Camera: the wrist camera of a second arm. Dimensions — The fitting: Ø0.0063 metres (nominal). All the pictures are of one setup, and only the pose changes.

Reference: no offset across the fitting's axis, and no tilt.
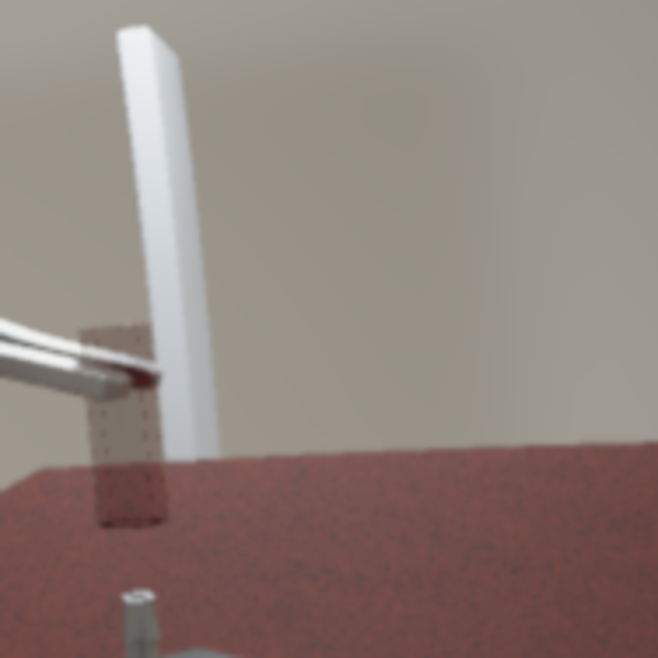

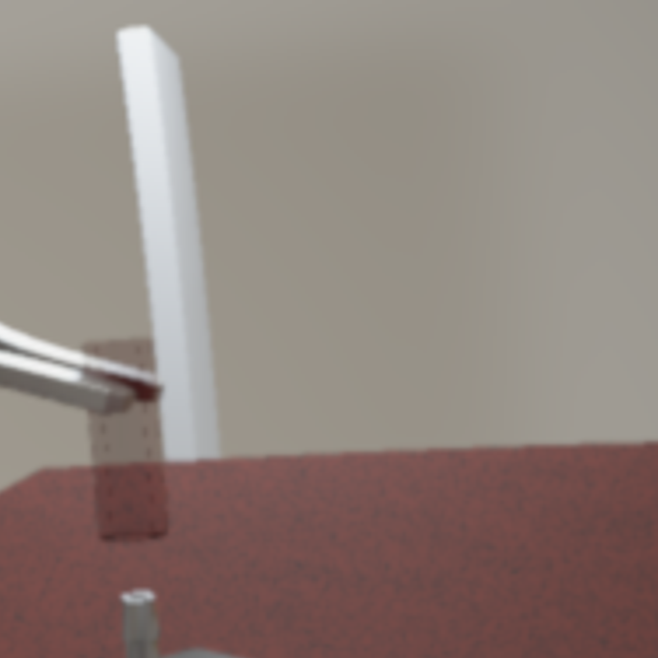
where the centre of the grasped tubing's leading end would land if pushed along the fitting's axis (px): (137, 596)

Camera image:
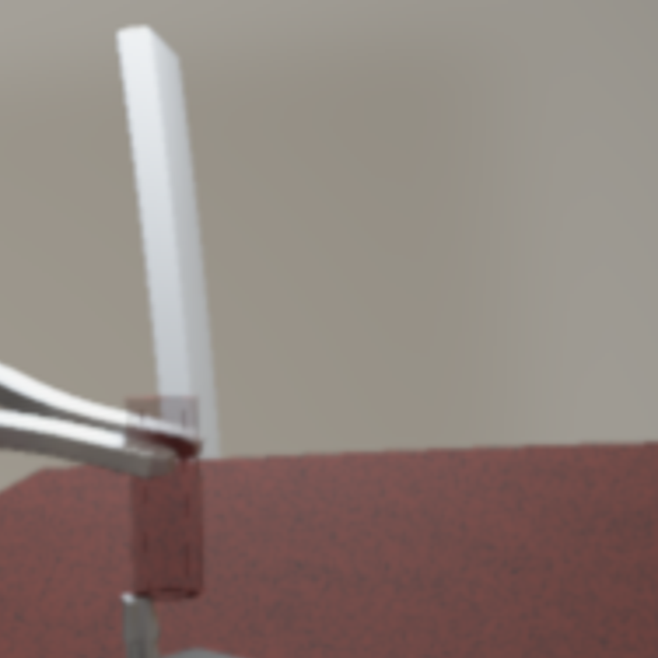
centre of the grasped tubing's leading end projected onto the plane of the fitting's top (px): (168, 596)

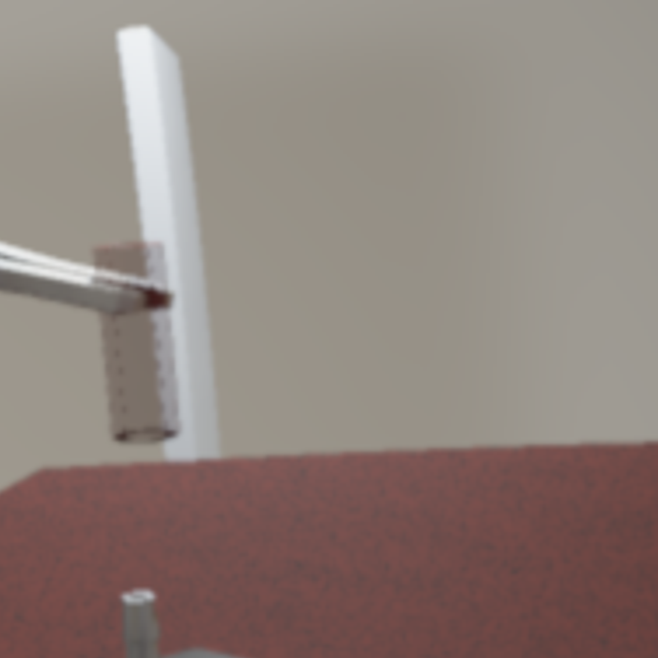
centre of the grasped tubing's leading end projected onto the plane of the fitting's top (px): (157, 585)

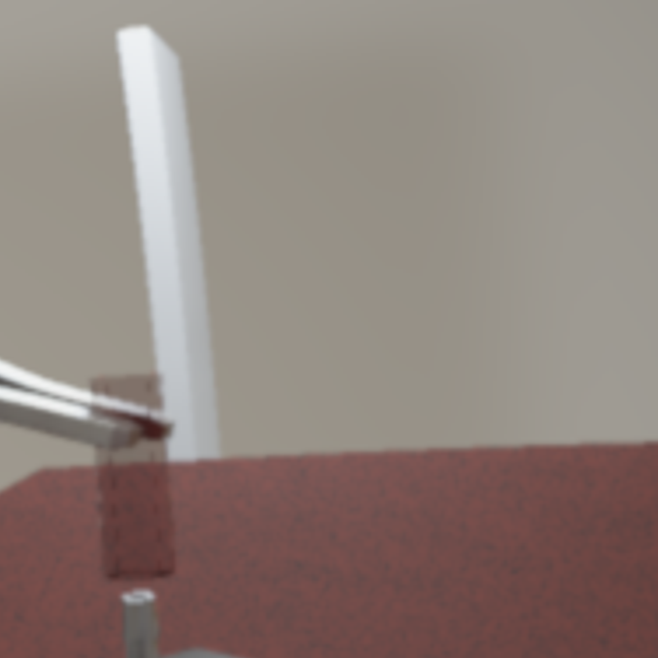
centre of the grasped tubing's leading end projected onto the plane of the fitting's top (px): (141, 601)

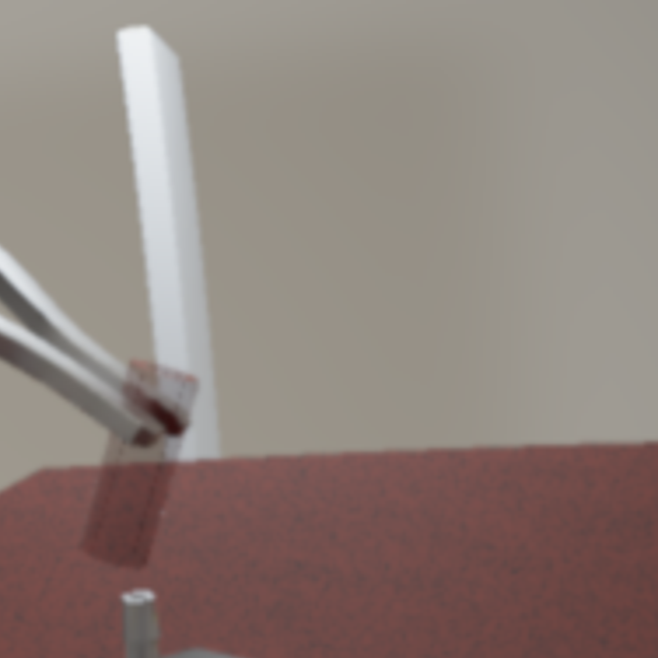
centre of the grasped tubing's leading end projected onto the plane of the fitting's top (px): (114, 595)

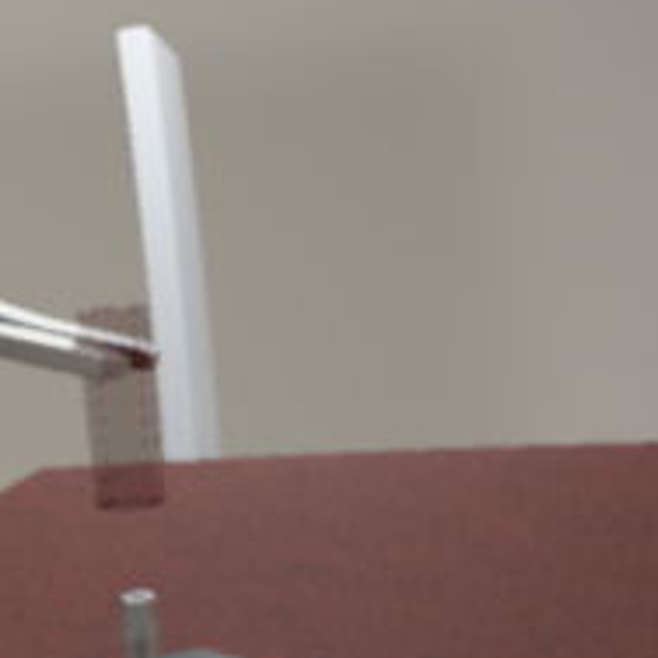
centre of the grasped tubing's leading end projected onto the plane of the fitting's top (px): (137, 596)

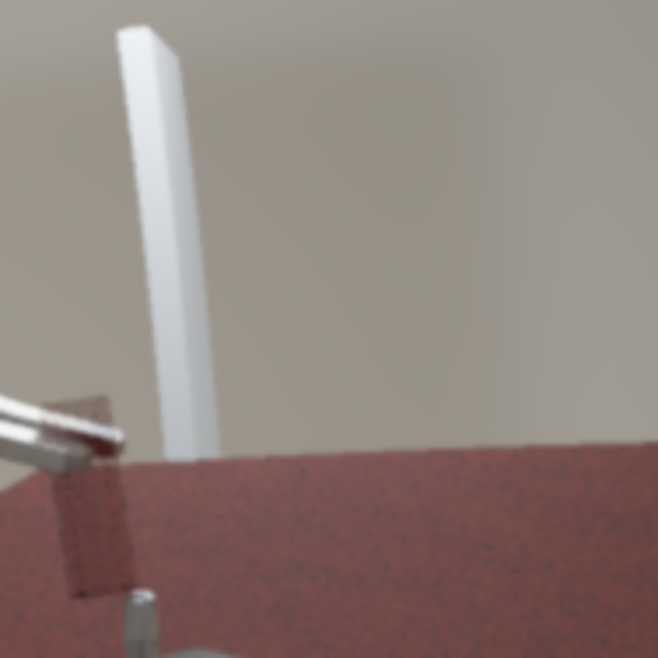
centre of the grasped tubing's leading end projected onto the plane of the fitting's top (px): (104, 596)
